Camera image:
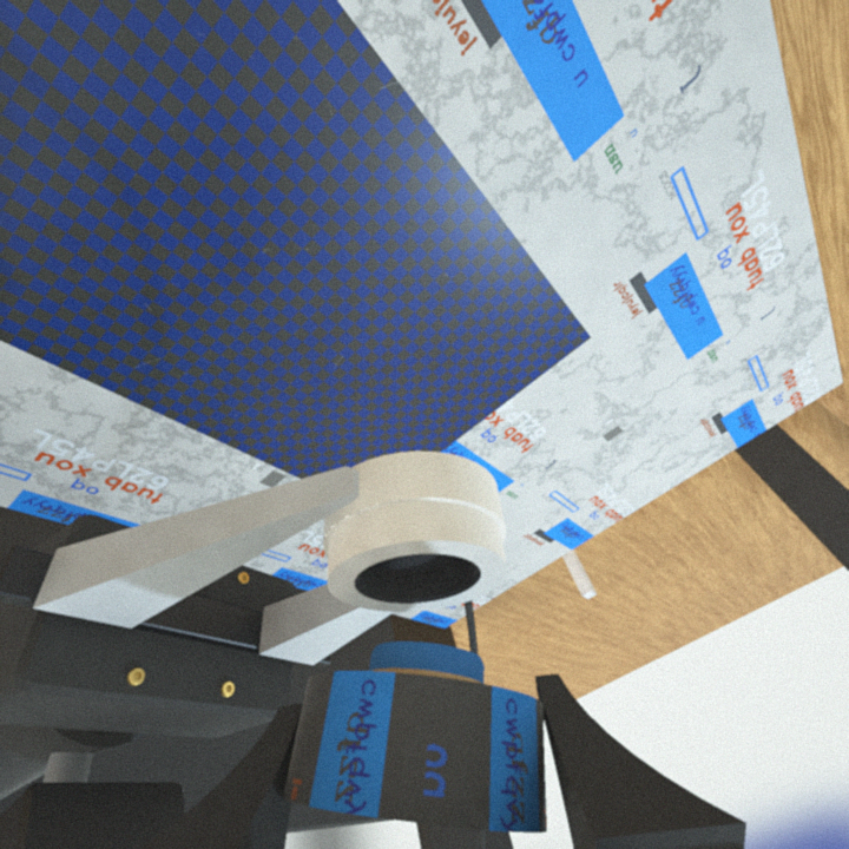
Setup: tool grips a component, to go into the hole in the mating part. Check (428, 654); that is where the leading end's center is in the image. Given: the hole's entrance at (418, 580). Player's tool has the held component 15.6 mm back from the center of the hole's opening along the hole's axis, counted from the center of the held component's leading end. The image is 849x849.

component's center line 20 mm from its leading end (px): (419, 746)
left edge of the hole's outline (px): (358, 586)
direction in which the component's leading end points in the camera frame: [0.10, -0.81, 0.59]
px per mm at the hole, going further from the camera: 1.5
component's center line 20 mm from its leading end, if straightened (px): (435, 745)
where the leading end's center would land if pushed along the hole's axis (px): (423, 595)
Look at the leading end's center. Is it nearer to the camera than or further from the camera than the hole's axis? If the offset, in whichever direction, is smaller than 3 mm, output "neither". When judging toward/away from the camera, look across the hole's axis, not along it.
further
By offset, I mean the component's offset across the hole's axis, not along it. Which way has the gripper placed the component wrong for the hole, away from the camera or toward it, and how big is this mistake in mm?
Away from the camera, 11 mm.
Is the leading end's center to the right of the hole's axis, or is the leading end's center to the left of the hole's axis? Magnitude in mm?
1 mm right
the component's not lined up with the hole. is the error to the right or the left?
to the right
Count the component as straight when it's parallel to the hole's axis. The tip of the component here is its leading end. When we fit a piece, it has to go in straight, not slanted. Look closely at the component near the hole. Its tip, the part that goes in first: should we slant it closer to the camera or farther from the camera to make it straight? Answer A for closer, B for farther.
B
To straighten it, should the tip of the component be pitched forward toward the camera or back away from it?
The tip should be pitched back away from the camera.
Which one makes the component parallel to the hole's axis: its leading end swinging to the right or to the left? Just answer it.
left
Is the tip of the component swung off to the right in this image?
Yes.
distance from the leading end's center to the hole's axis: 11 mm
